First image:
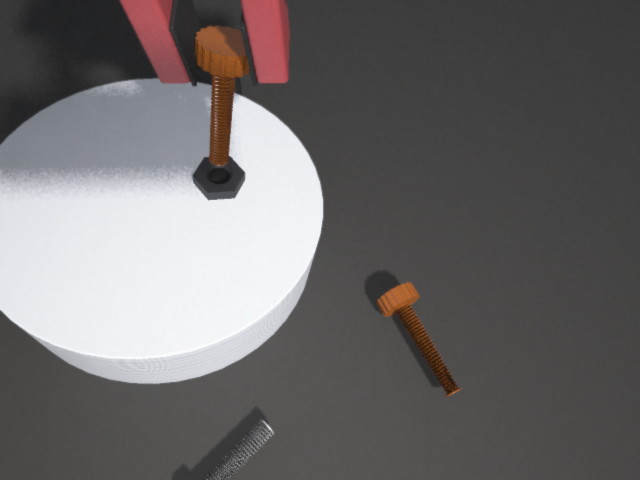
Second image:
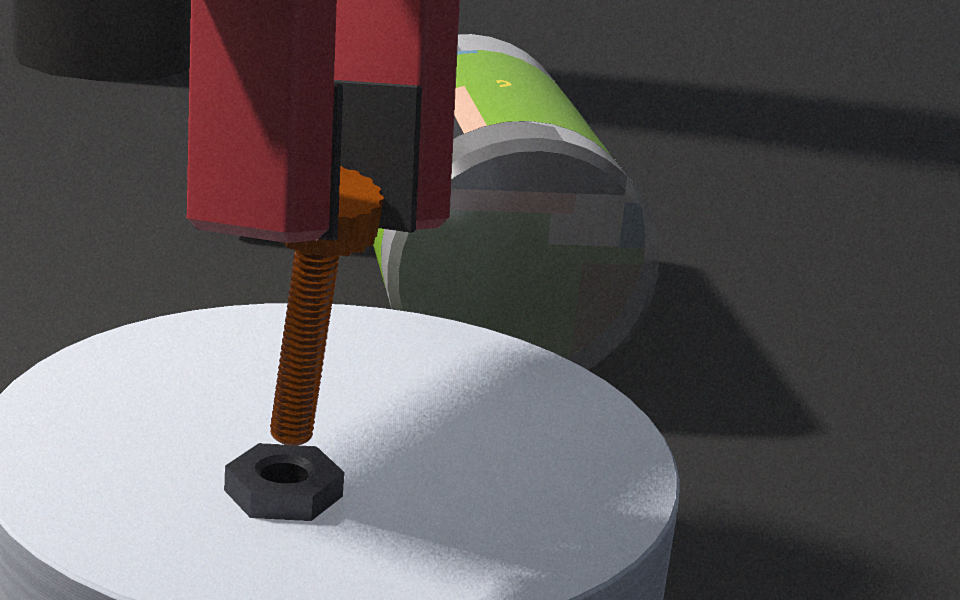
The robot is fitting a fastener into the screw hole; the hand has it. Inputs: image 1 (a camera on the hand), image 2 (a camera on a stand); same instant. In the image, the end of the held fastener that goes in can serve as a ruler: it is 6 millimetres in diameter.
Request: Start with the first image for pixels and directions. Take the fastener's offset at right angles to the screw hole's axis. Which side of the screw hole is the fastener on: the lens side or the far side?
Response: the far side

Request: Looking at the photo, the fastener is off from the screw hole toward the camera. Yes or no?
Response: No

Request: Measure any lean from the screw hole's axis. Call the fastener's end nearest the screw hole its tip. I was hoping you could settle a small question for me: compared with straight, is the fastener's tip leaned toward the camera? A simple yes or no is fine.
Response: Yes

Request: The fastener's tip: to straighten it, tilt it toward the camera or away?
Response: Away, by 8.5°.
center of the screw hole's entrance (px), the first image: (219, 173)
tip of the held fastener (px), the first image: (218, 159)
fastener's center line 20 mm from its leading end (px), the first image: (222, 104)
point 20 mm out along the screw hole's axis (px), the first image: (215, 129)
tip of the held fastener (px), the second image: (291, 433)
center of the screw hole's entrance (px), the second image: (284, 468)
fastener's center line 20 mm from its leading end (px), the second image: (308, 311)
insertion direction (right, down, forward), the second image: [-0.09, 0.92, 0.38]
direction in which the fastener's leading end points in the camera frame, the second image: [-0.18, 0.84, 0.51]
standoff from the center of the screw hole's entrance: 5.8 mm
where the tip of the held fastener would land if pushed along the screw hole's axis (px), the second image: (289, 471)
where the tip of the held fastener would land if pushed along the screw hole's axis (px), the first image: (219, 171)

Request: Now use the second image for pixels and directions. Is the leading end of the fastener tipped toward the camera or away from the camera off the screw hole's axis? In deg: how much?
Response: 9.4 degrees away
